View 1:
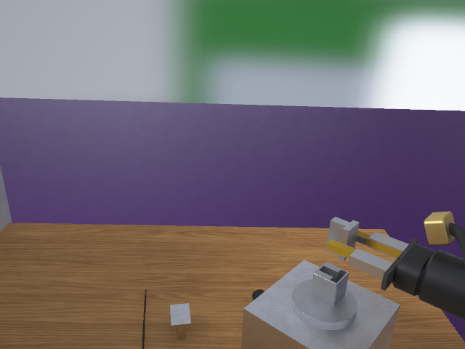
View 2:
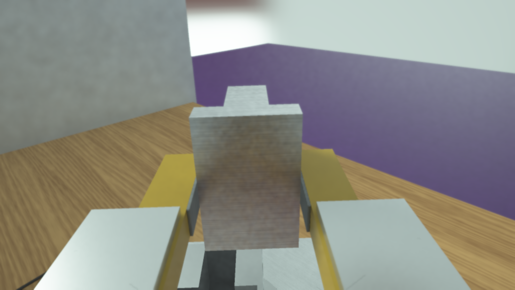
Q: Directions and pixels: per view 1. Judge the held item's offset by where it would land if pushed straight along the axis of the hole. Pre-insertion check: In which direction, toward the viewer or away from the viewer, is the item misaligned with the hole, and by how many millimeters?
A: Away from the viewer, 14.7 mm

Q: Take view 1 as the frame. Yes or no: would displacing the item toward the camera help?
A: Yes

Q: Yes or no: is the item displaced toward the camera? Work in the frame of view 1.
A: No

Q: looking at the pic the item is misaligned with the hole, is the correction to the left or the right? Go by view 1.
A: to the left
